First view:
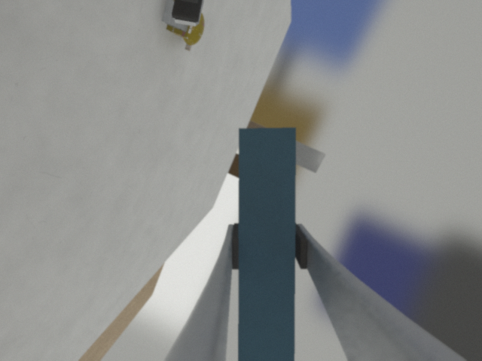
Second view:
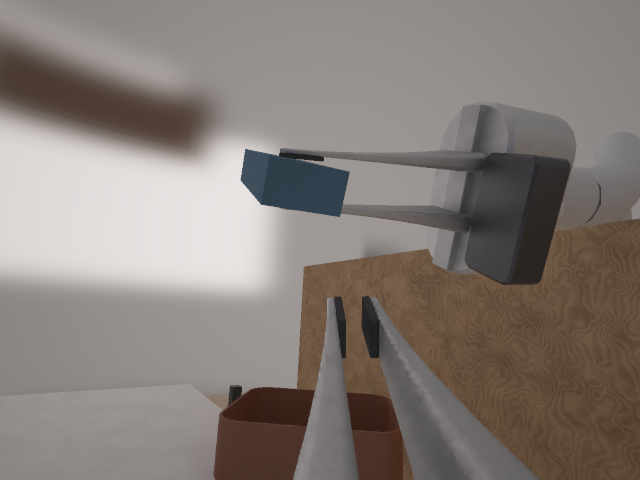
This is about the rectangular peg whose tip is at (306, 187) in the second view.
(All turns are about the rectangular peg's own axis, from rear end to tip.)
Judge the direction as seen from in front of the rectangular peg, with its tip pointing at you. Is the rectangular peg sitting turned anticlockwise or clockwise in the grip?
Clockwise
